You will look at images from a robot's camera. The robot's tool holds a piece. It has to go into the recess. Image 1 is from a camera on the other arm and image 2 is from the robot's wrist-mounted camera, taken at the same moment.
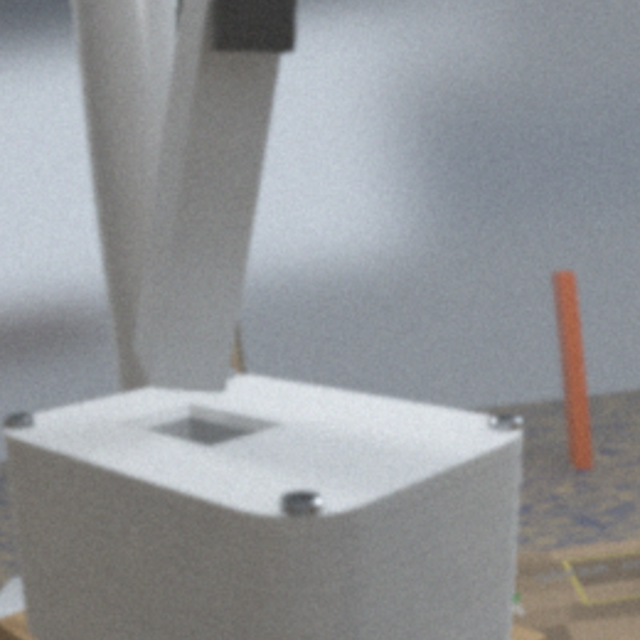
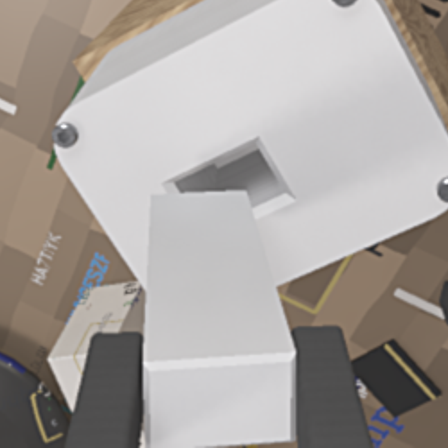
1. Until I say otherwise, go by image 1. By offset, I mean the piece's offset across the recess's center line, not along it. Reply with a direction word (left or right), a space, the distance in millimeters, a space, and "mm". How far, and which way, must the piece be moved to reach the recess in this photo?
right 3.6 mm
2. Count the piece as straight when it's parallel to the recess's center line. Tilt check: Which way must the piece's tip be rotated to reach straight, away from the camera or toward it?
The tip must be rotated 8° toward the camera.
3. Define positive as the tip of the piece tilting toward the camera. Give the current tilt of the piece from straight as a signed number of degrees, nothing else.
-8
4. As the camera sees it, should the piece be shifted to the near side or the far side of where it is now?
the near side
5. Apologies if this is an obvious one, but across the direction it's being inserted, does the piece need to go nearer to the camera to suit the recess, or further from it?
nearer
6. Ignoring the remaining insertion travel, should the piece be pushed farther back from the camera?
No.
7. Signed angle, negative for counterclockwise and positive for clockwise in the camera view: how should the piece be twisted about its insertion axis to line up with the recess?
-29°
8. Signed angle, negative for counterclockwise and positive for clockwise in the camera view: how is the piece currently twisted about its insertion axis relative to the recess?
29°
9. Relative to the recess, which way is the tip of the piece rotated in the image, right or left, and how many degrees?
Left, 11 degrees
